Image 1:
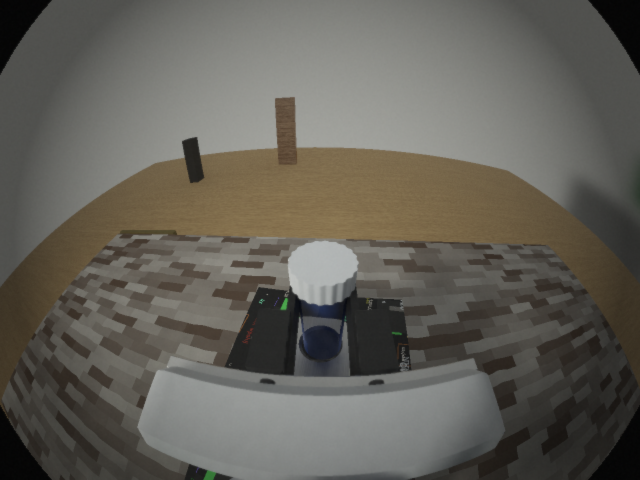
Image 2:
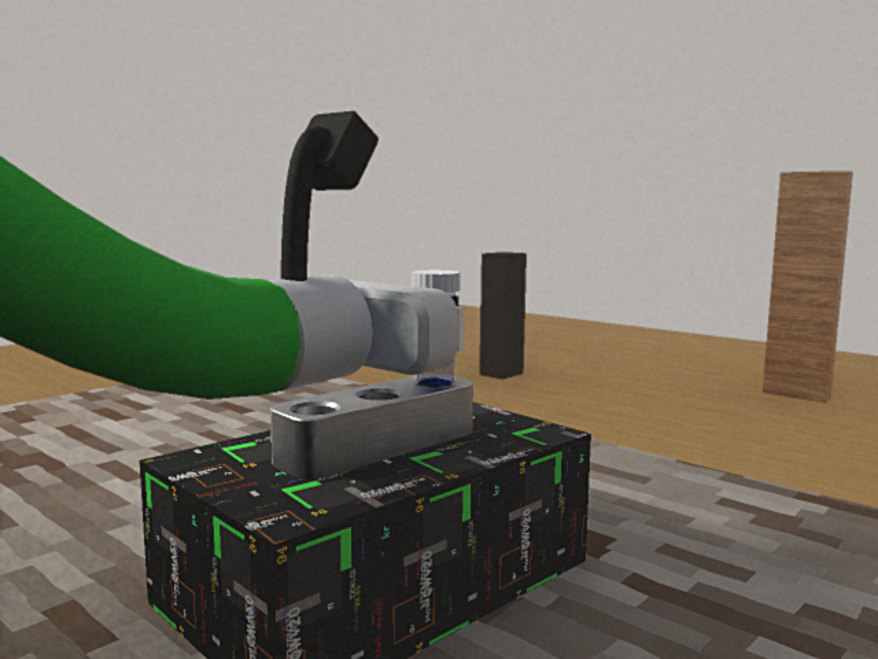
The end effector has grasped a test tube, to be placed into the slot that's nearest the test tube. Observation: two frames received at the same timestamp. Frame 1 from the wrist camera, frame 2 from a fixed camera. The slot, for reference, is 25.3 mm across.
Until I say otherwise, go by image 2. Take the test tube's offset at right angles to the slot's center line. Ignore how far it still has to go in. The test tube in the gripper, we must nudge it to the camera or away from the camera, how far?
Away from the camera, 1.3 mm.

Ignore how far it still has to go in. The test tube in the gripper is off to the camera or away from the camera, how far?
To the camera, 1.3 mm.
